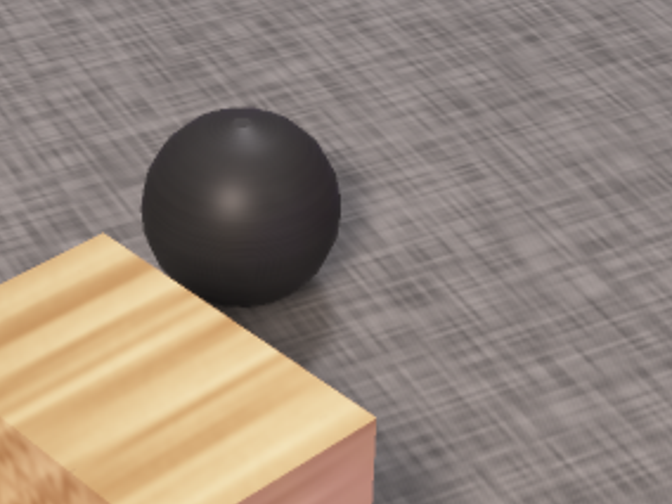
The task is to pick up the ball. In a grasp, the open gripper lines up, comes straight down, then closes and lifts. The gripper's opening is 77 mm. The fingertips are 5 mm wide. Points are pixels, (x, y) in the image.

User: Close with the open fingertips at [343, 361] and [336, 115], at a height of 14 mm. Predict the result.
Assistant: A finger catches its edge, and pushes it aside.
